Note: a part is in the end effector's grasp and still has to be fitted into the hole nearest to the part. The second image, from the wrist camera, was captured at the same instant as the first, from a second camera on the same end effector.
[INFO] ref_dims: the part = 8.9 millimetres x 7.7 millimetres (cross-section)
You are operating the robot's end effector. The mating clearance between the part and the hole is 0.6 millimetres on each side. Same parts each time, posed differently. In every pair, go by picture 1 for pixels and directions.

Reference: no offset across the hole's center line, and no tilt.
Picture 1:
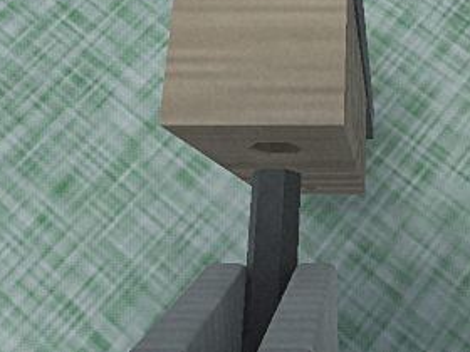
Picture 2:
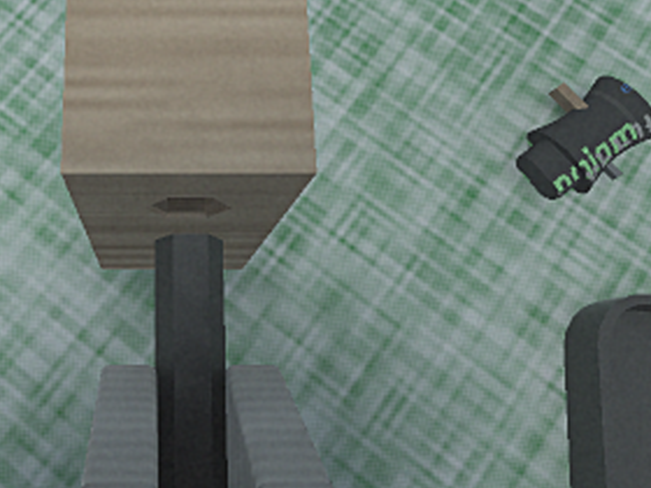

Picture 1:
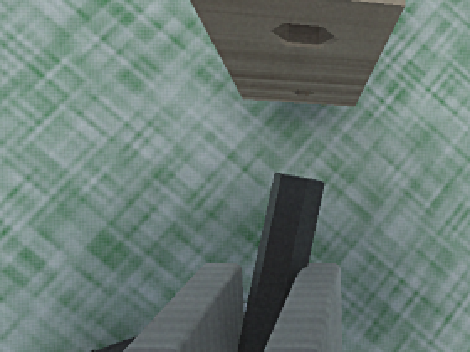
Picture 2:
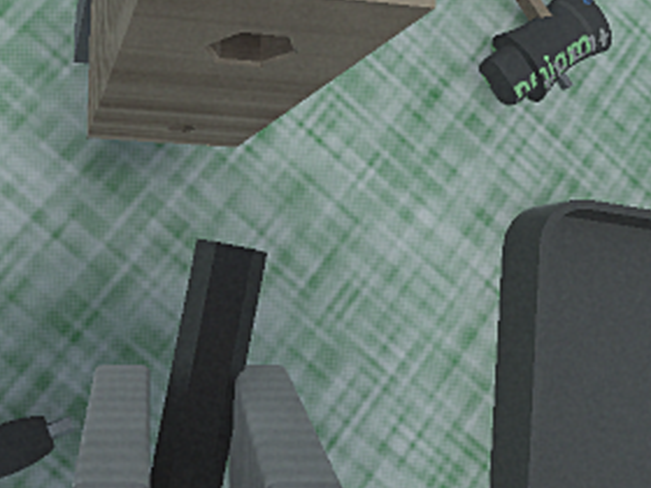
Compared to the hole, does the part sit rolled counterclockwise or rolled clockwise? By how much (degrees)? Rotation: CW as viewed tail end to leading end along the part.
Counterclockwise, 11 deg

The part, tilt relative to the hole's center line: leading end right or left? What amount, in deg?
Right, 9 deg

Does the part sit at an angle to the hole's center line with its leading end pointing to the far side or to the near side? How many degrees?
Near side, 6 deg

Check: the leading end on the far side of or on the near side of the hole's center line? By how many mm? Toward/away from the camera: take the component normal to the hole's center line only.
Far side, 8 mm

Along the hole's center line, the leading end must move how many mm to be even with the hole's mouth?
22 mm

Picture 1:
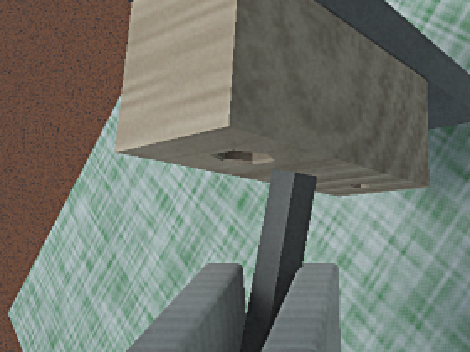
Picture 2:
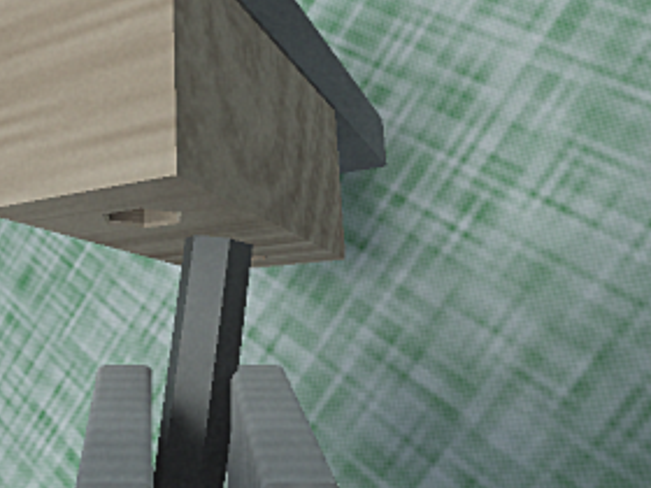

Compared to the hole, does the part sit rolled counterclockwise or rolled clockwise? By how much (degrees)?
Clockwise, 14 deg

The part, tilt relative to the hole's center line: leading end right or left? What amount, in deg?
Right, 7 deg

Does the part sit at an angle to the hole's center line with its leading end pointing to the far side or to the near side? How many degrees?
Near side, 6 deg

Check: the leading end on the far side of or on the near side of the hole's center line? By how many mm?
Near side, 4 mm

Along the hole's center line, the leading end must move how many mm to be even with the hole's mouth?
3 mm

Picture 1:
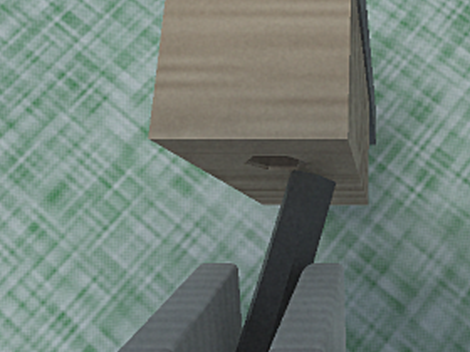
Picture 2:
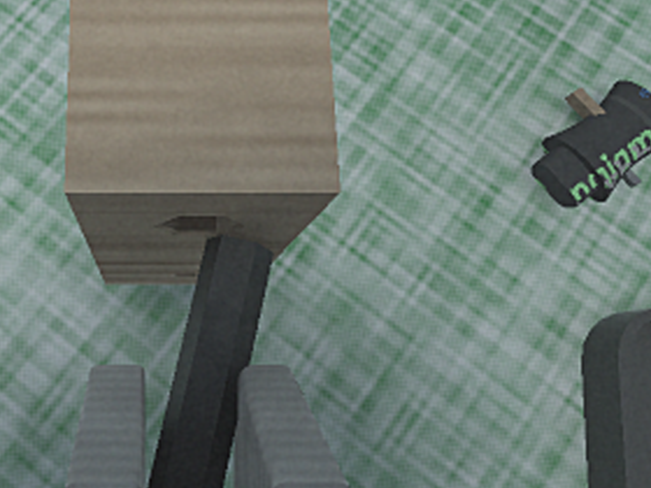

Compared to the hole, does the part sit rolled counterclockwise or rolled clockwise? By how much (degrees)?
Counterclockwise, 9 deg

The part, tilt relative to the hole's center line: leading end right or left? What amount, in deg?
Right, 14 deg

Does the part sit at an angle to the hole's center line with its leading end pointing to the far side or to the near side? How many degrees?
Near side, 3 deg

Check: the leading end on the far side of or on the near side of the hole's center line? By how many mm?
Far side, 3 mm

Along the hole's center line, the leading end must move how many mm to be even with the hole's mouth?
2 mm

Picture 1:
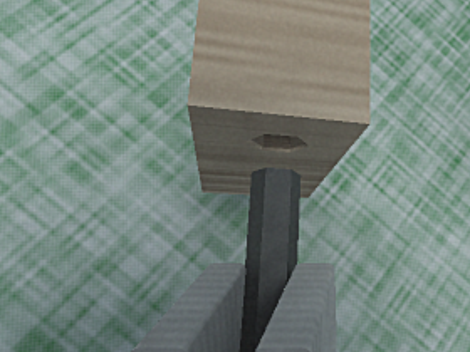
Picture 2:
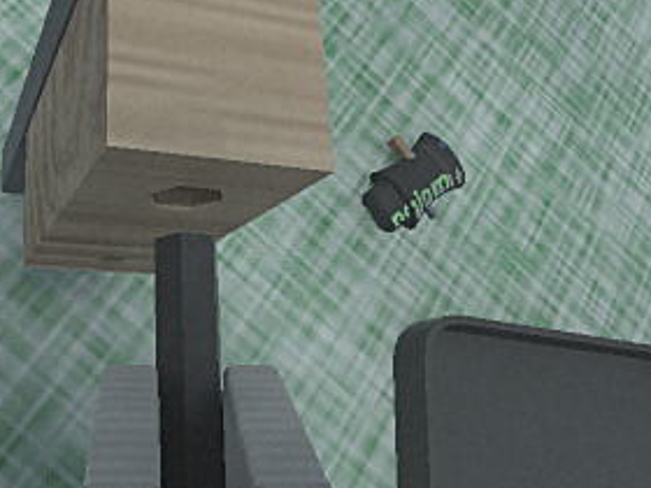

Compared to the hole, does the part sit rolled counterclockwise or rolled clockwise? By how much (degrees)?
0 deg

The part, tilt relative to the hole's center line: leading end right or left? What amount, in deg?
0 deg

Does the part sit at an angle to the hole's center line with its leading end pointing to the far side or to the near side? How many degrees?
0 deg

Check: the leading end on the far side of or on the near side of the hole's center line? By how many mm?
0 mm

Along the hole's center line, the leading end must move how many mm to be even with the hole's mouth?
6 mm
